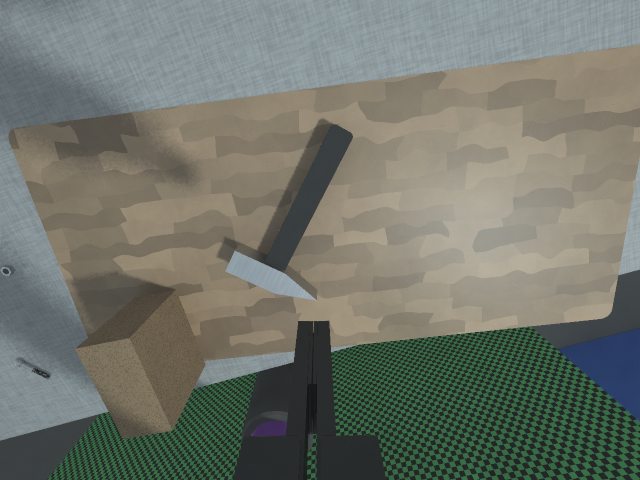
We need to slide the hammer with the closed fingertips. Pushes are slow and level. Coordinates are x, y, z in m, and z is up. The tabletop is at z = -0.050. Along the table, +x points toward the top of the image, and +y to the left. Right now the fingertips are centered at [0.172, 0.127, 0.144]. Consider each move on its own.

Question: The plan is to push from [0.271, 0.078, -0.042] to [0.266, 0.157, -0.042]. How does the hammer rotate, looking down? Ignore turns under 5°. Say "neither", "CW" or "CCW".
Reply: CCW

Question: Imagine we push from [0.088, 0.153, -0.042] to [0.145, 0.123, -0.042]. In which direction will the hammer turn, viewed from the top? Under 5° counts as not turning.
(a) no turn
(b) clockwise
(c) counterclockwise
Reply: c

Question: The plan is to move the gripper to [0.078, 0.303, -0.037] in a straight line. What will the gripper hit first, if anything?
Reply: The box

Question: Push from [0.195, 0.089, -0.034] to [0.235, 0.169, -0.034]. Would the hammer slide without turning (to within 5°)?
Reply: No.

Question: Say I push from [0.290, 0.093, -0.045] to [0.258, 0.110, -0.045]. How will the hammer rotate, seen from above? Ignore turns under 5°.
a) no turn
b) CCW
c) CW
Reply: a

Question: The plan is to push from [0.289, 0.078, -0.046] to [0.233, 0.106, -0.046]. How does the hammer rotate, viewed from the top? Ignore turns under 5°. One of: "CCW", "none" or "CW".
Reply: none

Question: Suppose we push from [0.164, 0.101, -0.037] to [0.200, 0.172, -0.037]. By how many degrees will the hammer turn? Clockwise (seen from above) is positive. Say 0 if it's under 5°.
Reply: -38

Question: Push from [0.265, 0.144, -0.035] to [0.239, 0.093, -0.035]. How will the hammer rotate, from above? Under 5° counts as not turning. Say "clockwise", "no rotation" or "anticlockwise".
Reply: clockwise

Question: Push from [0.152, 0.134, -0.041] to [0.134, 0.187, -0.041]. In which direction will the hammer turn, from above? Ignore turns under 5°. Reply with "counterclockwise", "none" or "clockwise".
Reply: counterclockwise
